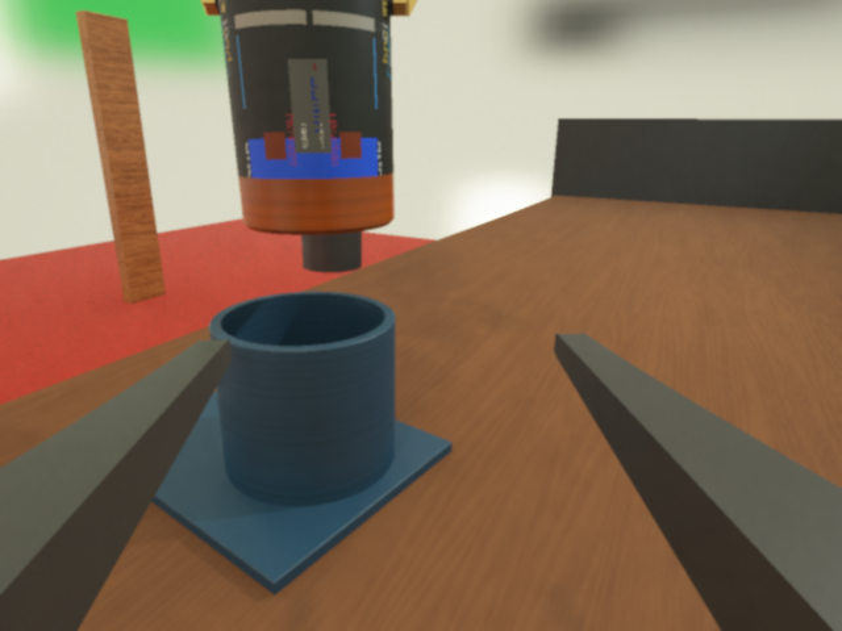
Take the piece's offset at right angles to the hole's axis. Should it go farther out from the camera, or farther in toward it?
Farther in toward the camera, 13.0 mm.
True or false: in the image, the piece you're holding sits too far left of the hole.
False
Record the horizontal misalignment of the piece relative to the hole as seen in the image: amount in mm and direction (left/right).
8.6 mm right
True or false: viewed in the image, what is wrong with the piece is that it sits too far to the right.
True
